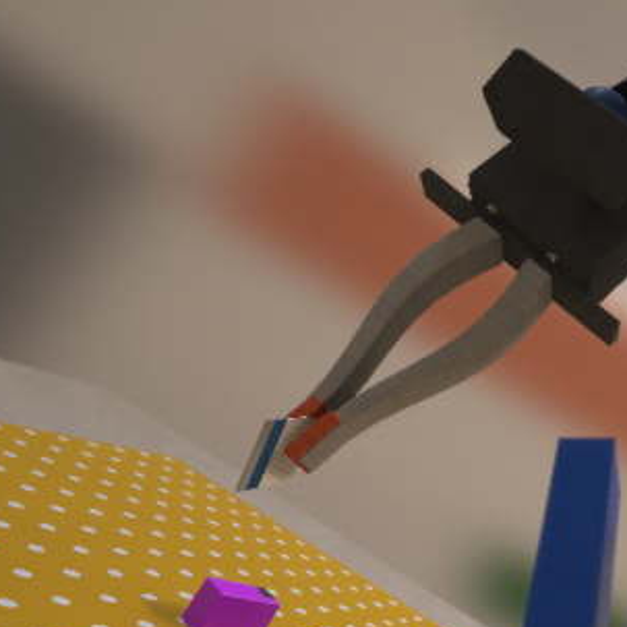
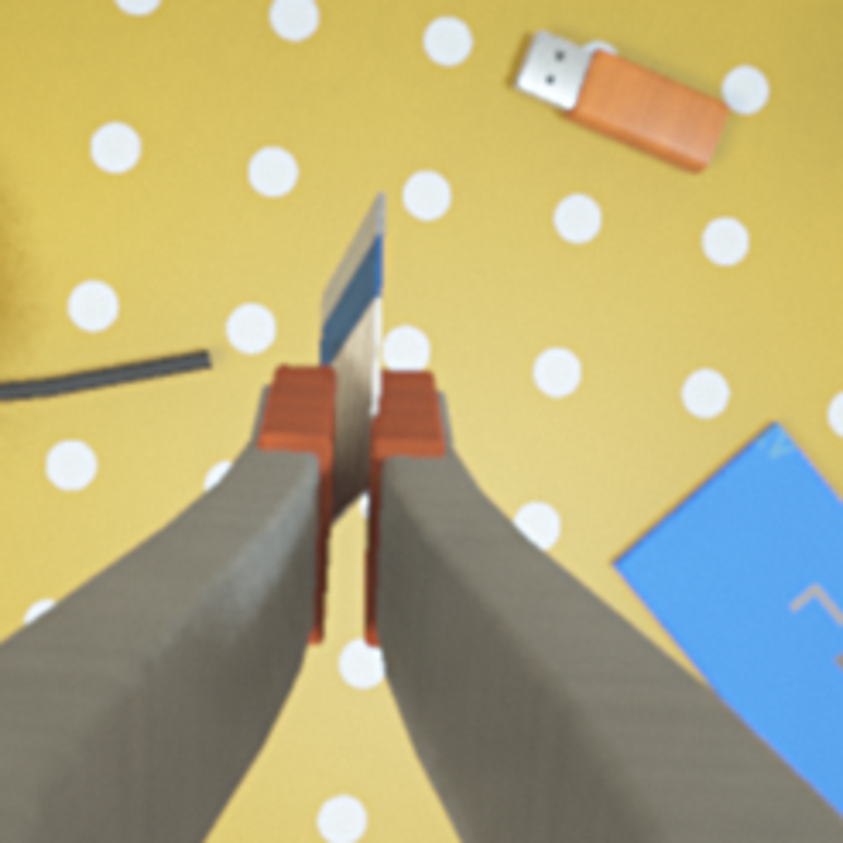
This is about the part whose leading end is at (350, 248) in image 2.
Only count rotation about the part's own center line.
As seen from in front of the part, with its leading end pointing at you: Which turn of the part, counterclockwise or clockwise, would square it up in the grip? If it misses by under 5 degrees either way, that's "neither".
clockwise
